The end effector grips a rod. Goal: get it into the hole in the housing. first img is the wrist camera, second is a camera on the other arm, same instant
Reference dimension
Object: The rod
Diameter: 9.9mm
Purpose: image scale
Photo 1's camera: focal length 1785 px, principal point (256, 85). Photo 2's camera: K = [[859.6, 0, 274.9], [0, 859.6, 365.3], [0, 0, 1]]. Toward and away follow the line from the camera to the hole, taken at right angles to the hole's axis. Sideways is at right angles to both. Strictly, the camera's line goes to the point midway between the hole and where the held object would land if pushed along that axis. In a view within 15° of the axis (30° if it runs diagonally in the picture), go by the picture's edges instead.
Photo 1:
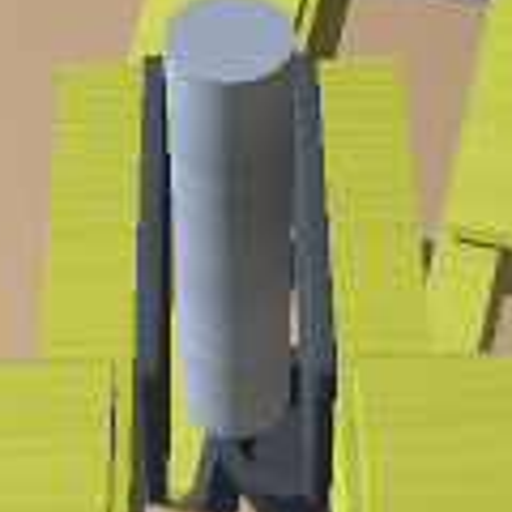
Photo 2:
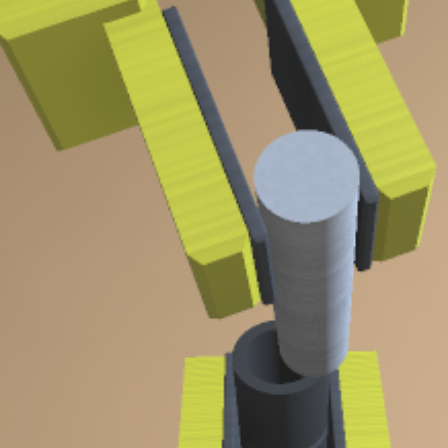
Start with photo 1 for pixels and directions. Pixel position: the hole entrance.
(287, 419)
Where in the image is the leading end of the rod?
(235, 393)
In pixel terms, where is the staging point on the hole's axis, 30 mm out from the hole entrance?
(240, 317)
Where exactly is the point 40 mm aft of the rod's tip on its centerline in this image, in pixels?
(230, 86)
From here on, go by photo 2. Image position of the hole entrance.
(280, 355)
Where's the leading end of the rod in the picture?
(313, 344)
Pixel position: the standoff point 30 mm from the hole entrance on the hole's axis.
(275, 193)
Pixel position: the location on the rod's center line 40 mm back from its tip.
(307, 204)
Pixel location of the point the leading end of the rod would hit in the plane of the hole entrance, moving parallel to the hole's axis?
(313, 357)
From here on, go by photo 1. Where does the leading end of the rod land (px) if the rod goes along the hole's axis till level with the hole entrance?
(240, 402)
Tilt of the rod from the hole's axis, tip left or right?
left
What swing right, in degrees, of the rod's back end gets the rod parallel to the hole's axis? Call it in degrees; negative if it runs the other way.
-15
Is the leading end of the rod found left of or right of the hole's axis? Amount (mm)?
left, 3.2 mm
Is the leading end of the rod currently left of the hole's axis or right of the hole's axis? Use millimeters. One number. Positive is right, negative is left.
-3.2
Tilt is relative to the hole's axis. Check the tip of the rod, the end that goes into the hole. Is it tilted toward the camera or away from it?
Toward the camera
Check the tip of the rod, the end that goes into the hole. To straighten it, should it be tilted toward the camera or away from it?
Away from it
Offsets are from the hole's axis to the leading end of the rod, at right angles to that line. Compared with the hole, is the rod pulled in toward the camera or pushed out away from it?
Pushed out
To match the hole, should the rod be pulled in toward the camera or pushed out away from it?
Pulled in
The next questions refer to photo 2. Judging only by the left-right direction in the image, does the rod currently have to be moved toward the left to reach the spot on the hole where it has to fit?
Yes
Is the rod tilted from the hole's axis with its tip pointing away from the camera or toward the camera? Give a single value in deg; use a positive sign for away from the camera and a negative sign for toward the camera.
21
